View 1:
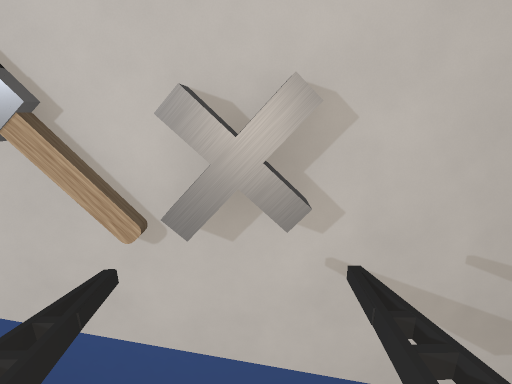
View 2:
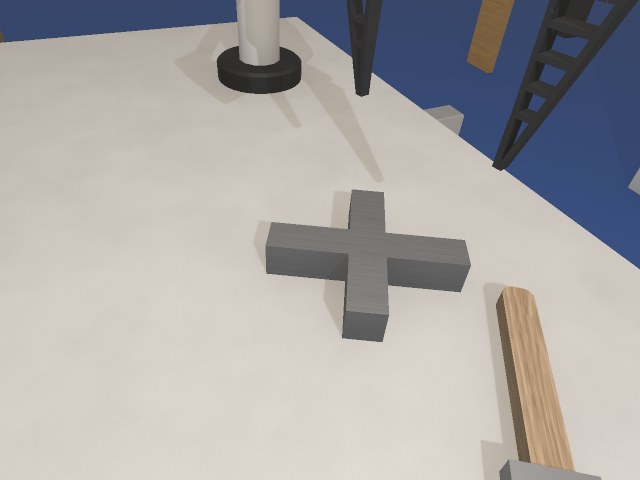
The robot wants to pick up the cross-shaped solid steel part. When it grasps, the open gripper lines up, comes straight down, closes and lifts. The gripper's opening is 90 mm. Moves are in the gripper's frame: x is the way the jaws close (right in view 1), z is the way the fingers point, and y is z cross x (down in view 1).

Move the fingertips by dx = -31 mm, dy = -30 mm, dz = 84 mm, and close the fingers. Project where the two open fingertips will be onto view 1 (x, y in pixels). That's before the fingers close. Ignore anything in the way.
[124, 163] and [261, 161]

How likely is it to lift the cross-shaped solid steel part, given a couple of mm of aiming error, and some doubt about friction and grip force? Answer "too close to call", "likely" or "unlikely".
unlikely

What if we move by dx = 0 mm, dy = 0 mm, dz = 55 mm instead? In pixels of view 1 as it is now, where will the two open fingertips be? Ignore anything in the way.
[163, 221] and [316, 219]

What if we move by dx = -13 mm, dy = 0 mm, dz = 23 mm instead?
[113, 248] and [303, 245]
